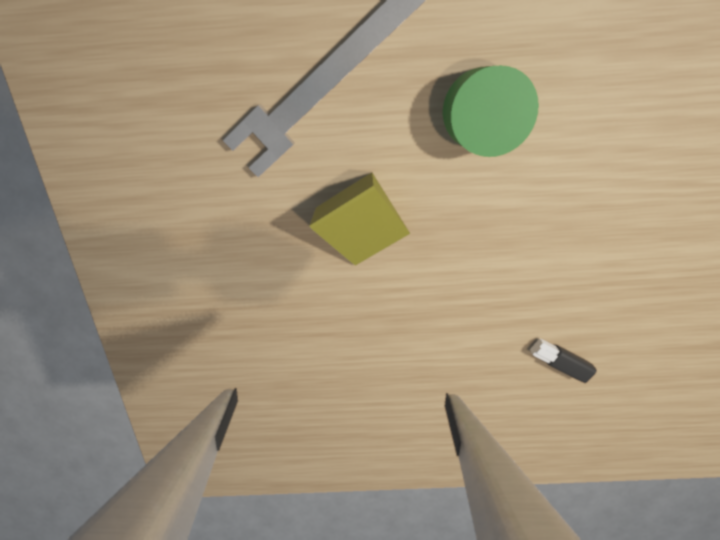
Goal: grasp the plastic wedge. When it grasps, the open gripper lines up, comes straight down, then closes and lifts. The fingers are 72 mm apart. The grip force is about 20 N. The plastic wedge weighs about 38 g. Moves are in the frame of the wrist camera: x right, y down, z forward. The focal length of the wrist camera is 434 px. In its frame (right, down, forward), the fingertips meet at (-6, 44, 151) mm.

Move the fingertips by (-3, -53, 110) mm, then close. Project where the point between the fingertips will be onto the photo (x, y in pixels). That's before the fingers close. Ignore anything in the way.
(344, 255)

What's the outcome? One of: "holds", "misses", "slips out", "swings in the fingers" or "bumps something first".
misses
